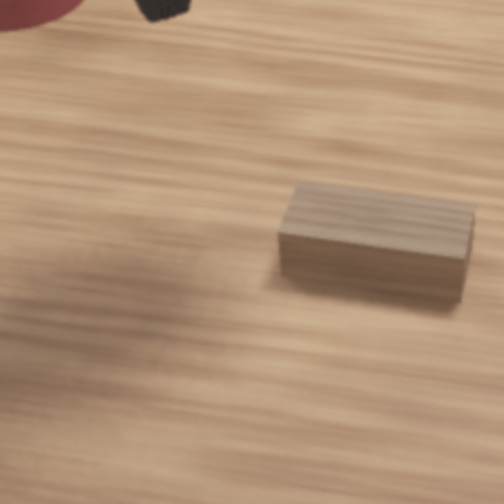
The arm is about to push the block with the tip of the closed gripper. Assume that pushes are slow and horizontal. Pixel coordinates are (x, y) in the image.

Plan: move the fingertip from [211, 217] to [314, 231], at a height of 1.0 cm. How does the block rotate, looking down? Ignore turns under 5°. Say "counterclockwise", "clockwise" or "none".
none
